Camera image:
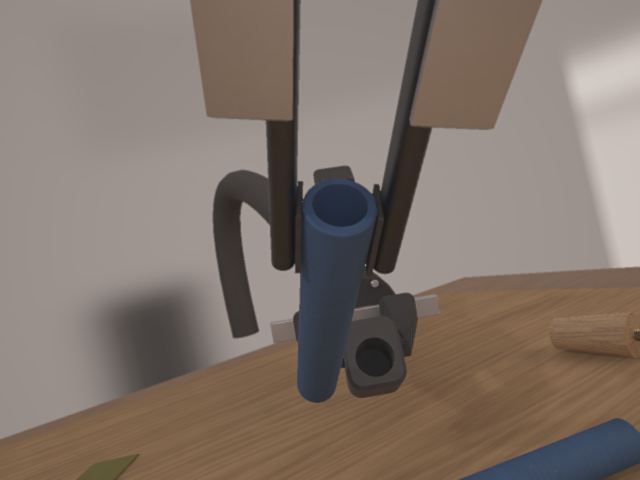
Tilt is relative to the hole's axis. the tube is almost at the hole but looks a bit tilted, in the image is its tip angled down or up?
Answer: its tip is angled down.
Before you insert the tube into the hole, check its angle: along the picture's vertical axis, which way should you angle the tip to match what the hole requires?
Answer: Up
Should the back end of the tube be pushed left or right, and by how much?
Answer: Left, 6°
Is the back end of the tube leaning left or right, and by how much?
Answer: Right, 6°
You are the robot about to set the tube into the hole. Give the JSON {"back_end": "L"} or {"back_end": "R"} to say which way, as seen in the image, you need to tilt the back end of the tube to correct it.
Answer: {"back_end": "L"}
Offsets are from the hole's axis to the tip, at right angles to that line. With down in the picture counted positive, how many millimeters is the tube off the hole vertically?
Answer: 12 mm
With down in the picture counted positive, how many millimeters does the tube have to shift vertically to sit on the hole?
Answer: -12 mm
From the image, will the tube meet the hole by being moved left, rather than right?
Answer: No
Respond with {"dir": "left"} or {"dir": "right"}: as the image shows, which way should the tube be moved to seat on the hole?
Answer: {"dir": "right"}
